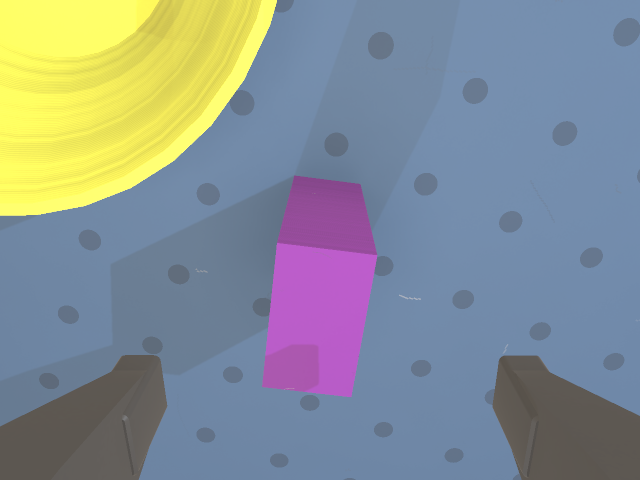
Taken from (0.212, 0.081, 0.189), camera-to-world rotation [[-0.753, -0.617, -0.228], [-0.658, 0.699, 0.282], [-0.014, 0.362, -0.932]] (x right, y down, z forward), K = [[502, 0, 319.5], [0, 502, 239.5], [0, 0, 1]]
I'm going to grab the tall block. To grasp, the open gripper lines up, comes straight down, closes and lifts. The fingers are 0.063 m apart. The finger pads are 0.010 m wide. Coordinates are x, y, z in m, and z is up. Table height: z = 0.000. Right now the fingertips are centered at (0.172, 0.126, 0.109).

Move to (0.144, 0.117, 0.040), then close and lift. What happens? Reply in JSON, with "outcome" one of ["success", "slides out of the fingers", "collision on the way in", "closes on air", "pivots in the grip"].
{"outcome": "collision on the way in"}

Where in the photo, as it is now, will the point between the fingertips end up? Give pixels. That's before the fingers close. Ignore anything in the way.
(408, 279)
